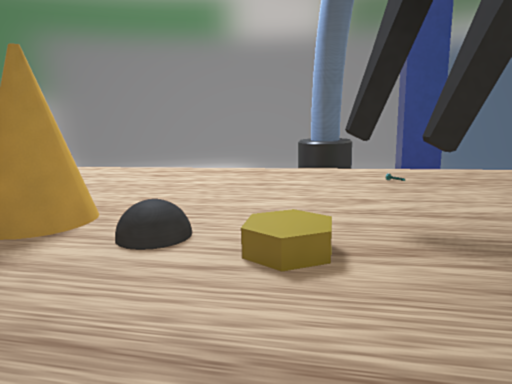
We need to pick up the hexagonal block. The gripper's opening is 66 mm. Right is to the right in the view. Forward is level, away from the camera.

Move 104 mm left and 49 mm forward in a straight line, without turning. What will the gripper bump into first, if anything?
Nothing
